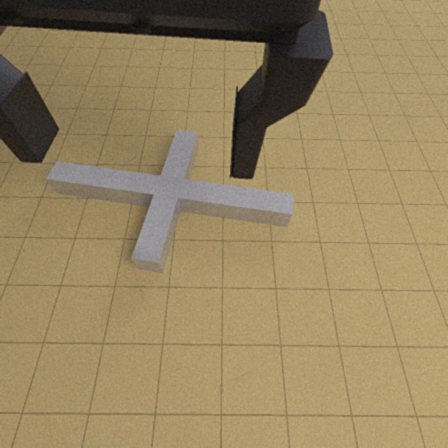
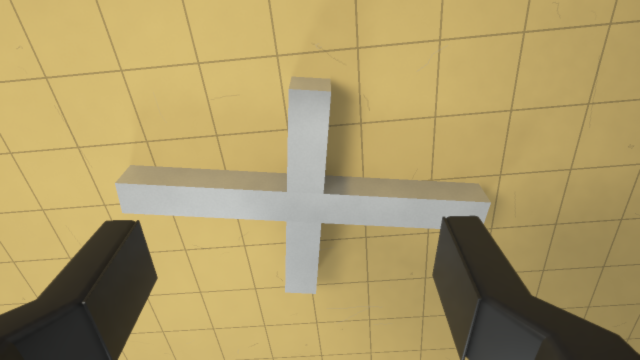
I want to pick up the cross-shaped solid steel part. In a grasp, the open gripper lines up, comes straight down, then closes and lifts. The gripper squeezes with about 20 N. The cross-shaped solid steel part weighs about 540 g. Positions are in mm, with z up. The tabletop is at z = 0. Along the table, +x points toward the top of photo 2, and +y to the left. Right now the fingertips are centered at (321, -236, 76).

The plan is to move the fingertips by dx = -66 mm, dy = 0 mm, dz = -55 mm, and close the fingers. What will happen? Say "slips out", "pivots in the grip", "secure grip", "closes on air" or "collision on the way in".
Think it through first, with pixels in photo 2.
Open fingertips: (220, 278) and (388, 276)
Their height above the table: 21 mm
Way in: clear.
Between the pads: nothing. They close 5 mm short of it.
Answer: closes on air

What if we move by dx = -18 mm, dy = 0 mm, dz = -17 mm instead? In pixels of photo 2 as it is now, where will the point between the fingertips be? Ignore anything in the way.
(297, 255)

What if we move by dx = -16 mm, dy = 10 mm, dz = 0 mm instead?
(261, 288)
